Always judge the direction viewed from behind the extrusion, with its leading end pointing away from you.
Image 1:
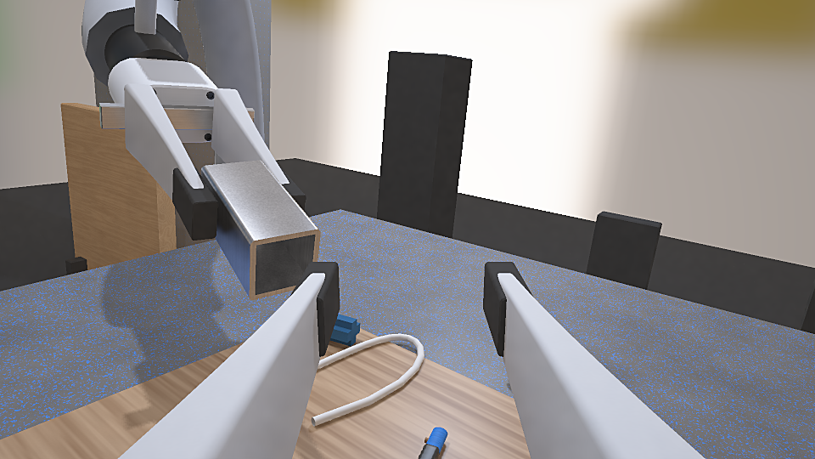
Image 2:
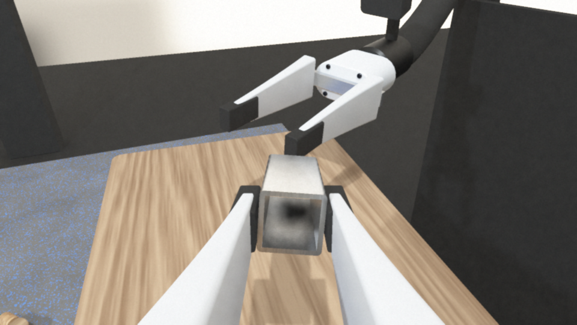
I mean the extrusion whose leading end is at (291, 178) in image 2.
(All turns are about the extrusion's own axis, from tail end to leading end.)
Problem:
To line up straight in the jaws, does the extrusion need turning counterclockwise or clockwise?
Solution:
counterclockwise
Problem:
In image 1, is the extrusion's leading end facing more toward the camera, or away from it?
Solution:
toward
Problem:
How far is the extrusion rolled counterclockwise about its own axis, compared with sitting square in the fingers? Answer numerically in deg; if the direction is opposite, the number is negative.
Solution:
-4
